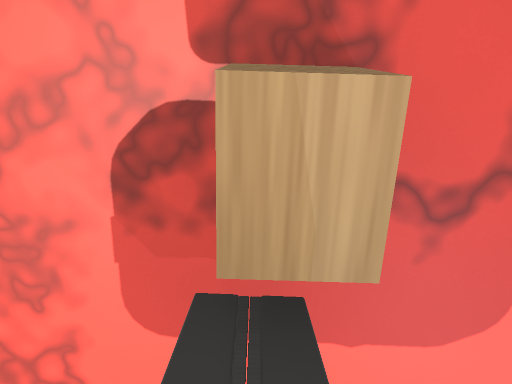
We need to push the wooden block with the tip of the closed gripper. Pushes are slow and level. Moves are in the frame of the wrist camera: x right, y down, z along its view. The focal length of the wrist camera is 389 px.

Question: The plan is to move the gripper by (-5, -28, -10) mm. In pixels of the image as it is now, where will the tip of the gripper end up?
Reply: (222, 212)

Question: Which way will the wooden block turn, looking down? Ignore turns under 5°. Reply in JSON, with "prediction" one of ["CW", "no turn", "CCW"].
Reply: {"prediction": "CW"}

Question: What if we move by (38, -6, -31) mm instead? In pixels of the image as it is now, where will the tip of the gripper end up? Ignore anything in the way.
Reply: (510, 371)
